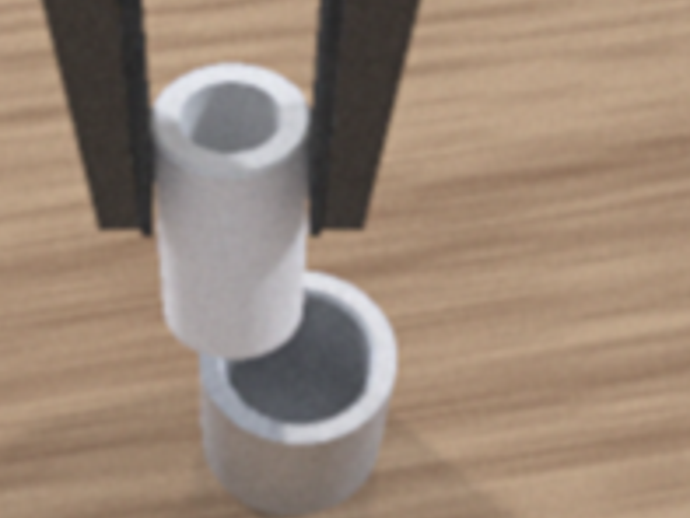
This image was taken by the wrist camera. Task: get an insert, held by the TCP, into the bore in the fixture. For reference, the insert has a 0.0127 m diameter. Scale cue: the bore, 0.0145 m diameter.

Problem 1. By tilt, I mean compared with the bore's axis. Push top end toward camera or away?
toward
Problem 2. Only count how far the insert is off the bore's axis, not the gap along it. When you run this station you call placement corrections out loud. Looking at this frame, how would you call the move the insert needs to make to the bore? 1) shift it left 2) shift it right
2
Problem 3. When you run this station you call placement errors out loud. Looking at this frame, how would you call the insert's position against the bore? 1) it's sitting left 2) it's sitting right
1
